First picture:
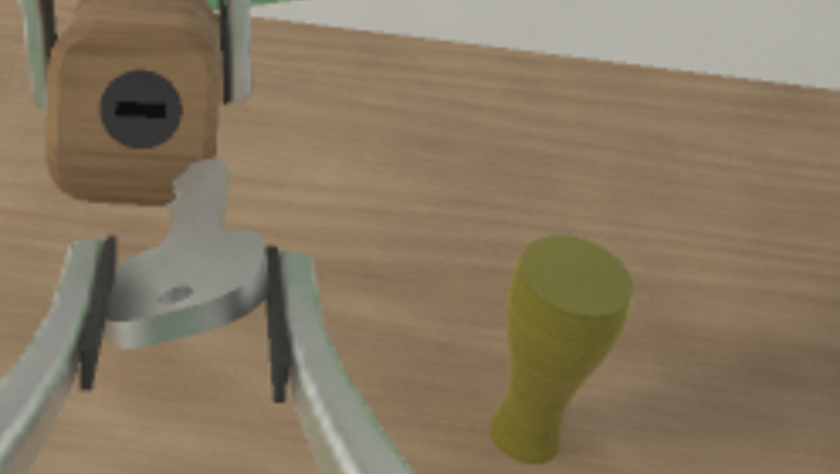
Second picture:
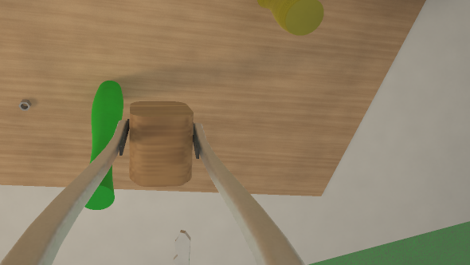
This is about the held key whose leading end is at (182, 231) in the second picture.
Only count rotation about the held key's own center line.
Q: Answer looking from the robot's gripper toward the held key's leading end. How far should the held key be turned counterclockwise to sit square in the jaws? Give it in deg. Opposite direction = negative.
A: -20
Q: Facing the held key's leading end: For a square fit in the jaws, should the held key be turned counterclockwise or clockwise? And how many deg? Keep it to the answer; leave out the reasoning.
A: 20° counterclockwise
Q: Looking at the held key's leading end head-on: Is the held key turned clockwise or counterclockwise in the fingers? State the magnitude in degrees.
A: 20° clockwise
